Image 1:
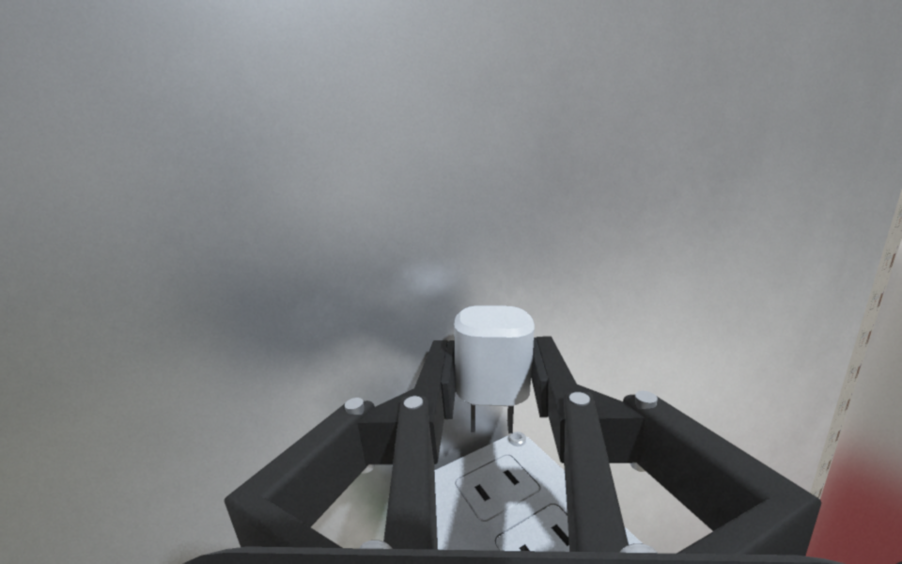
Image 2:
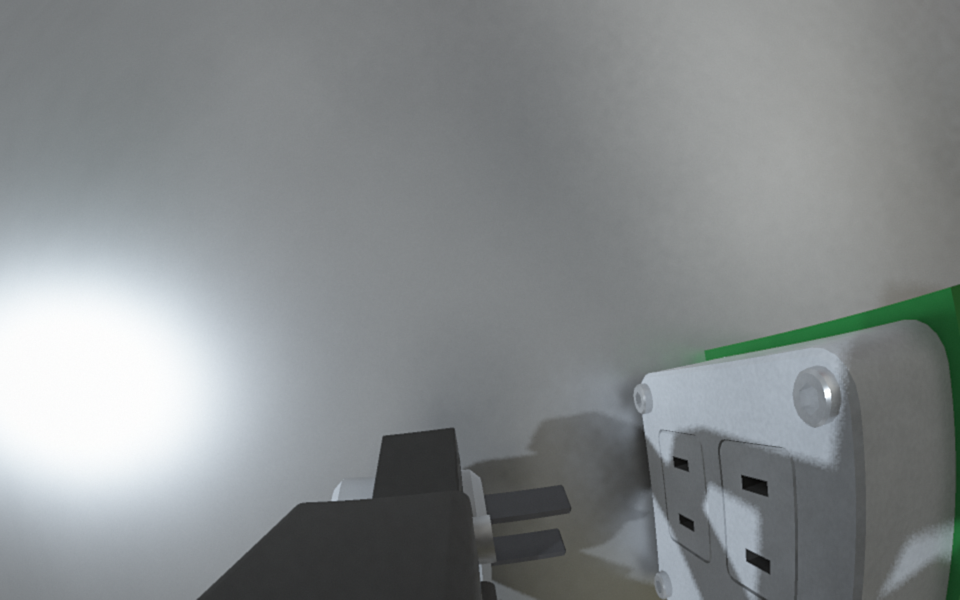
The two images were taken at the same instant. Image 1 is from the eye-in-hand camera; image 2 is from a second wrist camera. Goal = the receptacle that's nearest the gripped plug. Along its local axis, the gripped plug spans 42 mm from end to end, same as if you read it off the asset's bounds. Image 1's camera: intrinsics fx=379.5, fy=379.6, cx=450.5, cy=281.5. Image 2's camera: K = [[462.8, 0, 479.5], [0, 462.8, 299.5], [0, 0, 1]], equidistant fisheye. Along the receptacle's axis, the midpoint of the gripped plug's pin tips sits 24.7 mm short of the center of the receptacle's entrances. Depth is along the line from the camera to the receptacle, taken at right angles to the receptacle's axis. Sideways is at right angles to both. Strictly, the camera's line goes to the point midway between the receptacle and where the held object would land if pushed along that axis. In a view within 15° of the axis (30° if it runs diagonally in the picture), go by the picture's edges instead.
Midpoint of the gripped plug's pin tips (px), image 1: (491, 427)
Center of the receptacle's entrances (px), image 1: (496, 484)
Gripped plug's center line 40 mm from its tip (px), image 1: (493, 323)
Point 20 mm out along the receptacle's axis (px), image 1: (494, 440)
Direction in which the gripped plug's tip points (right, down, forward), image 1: [0.02, 0.94, 0.34]
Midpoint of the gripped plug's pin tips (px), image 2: (564, 520)
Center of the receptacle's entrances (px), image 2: (683, 493)
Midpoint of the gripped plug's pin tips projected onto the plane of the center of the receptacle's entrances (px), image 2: (681, 492)
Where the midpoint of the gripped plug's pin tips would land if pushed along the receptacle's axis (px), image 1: (494, 482)
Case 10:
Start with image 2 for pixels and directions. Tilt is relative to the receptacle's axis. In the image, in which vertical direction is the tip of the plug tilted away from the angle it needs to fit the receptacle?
Down
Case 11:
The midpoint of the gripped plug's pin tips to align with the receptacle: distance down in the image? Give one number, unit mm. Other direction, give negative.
0.3
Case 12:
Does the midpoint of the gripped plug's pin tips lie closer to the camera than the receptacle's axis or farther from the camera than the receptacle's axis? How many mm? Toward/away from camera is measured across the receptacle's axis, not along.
Farther, 1.2 mm
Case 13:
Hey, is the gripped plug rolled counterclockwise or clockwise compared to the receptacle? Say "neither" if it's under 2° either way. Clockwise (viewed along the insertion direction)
Clockwise
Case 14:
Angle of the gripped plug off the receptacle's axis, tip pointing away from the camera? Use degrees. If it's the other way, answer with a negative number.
4
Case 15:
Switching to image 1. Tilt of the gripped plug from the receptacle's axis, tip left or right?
Left
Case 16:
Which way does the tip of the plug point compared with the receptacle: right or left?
Left
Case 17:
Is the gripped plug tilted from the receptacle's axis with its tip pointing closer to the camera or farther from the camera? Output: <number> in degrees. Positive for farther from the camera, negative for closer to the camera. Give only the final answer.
1
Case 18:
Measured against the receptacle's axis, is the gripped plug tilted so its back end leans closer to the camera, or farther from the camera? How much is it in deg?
Closer, 1°
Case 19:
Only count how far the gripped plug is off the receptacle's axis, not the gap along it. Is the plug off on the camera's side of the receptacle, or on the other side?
the other side
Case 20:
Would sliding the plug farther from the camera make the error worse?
Yes
